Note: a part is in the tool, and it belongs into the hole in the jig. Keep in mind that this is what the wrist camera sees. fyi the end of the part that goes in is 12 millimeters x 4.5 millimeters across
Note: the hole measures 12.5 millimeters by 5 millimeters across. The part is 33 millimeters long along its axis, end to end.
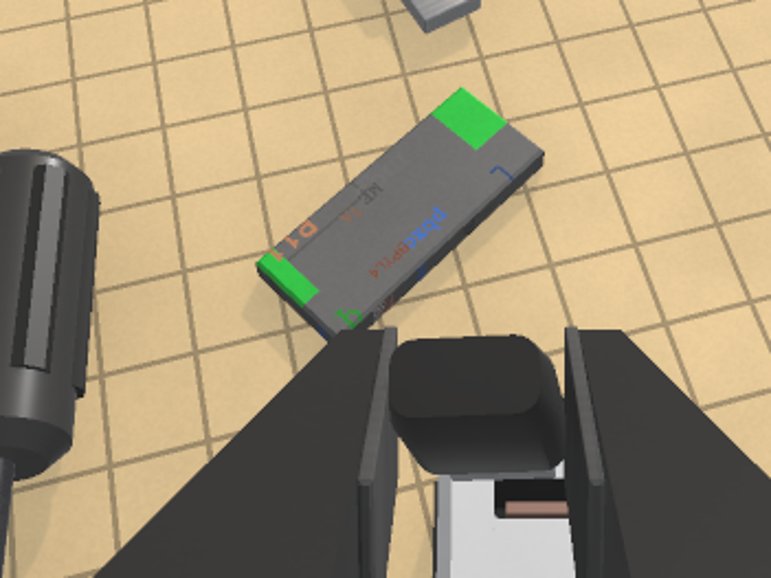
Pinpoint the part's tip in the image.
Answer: [503, 459]
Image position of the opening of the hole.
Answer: [544, 497]
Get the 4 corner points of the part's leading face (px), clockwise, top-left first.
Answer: [452, 442], [554, 438], [556, 478], [452, 481]
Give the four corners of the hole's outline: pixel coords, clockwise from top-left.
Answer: [494, 477], [594, 477], [596, 518], [494, 518]
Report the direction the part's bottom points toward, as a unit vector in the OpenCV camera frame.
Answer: [0.13, 0.52, 0.85]
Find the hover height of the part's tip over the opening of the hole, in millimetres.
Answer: 13.5 mm
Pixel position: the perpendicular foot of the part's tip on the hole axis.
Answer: [549, 459]
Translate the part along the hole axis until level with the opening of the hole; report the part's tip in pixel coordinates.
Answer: [502, 497]
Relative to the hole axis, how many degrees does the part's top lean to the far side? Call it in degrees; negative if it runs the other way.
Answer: -7
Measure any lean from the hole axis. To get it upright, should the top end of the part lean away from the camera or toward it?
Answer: away
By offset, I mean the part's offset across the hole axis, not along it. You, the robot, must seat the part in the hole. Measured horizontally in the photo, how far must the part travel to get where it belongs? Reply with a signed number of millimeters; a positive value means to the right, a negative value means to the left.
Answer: +5.2 mm
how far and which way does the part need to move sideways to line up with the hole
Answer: 5.2 mm right
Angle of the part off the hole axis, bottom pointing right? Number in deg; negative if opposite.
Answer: 7
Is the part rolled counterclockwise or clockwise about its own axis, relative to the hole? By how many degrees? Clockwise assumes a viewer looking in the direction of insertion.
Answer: 0°
